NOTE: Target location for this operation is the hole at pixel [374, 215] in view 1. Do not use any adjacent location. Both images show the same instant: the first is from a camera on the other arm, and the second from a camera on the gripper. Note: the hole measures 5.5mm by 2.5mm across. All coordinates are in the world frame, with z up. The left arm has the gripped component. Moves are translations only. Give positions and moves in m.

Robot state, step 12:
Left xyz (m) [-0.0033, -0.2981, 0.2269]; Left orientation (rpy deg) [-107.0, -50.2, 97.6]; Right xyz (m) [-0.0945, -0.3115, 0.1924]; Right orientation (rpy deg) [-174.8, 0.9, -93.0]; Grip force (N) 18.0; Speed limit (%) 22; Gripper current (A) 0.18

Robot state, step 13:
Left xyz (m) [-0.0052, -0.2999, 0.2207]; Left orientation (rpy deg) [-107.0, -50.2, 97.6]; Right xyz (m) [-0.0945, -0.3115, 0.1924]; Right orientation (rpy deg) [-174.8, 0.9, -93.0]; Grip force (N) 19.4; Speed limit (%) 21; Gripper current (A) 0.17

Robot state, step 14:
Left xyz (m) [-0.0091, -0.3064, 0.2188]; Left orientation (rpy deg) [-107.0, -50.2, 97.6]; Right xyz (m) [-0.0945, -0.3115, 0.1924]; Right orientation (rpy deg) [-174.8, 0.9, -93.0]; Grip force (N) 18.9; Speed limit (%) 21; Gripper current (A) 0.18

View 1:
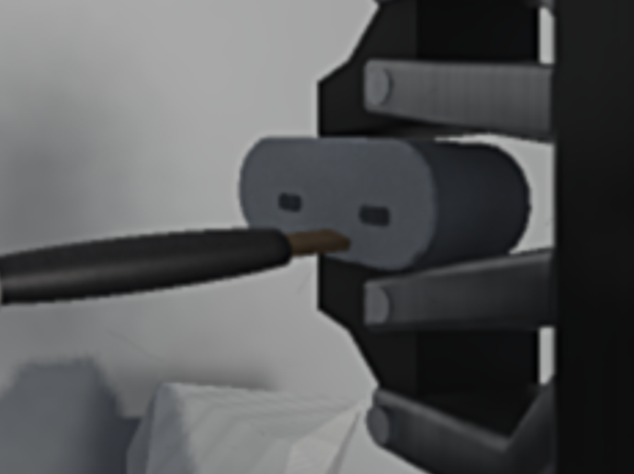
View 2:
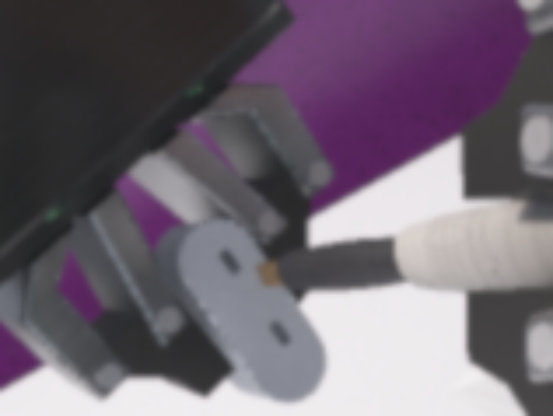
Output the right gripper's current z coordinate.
0.1924
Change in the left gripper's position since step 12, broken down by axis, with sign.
[-0.0058, -0.0083, -0.0081]
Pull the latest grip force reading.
18.9 N
